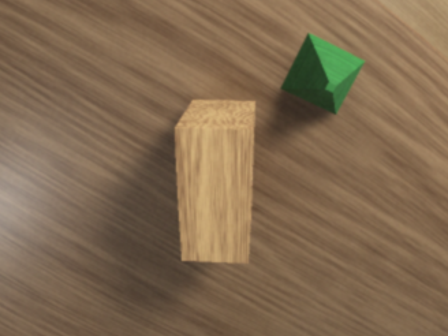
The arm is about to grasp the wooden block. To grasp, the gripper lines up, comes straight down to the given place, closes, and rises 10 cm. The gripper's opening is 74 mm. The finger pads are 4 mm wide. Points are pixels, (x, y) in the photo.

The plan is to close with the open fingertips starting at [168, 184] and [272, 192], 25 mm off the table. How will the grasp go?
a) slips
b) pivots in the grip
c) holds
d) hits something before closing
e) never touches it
c
